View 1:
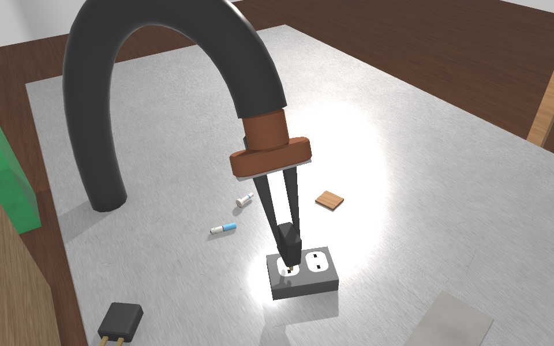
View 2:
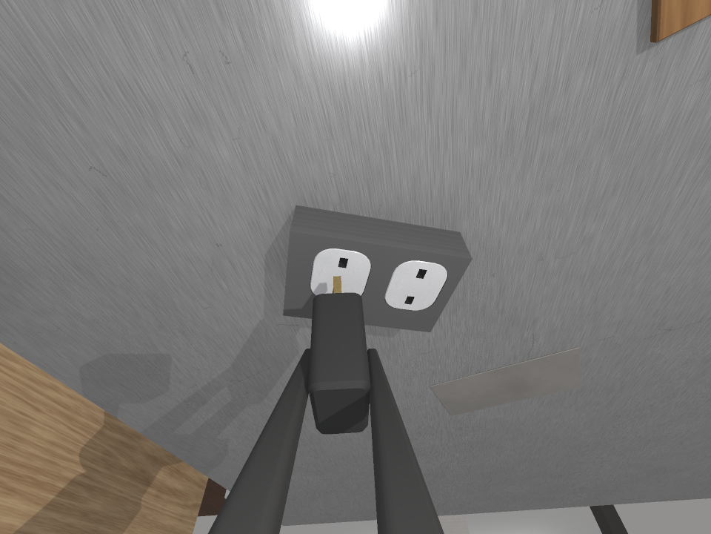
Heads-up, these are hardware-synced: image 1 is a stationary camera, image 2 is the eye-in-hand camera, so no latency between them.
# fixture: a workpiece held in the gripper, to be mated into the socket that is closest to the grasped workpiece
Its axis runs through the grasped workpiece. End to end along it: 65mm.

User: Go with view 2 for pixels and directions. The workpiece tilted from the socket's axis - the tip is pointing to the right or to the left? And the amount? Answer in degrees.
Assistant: 2 degrees left
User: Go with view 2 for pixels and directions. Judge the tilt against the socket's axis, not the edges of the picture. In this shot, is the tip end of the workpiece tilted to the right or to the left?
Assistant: It's tilted to the left.
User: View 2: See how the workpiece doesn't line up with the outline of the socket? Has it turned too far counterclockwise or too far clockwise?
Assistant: counterclockwise
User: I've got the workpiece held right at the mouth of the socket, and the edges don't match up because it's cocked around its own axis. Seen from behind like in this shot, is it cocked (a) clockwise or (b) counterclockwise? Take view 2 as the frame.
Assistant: b
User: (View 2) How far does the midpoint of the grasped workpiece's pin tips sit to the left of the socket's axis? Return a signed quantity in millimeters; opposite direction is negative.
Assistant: 1
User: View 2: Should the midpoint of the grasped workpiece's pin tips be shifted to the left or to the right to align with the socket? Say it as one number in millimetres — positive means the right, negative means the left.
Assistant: 1
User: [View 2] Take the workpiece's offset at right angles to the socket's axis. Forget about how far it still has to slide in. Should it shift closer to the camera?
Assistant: Yes
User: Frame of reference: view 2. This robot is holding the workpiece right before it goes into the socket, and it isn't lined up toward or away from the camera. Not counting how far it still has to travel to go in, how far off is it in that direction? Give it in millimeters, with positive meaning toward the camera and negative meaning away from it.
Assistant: -4 mm
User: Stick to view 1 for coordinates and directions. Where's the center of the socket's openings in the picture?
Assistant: [287, 265]
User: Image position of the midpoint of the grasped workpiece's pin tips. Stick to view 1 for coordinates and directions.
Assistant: [288, 263]
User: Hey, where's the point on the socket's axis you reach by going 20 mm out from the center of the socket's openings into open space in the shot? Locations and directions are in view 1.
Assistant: [287, 256]
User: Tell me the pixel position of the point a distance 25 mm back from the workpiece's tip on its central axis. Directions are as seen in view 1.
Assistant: [288, 252]
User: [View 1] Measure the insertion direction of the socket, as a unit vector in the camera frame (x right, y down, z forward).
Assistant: [0.04, 0.79, 0.61]
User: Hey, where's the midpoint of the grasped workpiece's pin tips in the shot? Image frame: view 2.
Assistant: [338, 294]
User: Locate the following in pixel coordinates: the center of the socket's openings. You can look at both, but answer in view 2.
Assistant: [339, 277]
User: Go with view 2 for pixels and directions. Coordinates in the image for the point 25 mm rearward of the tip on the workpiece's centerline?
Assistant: [339, 331]
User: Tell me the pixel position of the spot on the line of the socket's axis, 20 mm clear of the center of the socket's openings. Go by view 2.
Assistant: [339, 303]
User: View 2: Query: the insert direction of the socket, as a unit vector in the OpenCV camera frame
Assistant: [-0.02, -0.66, 0.75]
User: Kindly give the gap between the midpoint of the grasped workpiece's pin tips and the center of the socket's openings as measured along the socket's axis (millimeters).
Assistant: 9
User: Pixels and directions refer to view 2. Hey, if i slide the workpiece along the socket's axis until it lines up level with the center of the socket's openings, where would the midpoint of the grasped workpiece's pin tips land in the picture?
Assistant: [338, 282]
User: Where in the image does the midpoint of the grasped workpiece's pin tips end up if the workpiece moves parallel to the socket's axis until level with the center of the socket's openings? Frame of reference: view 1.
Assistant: [288, 267]
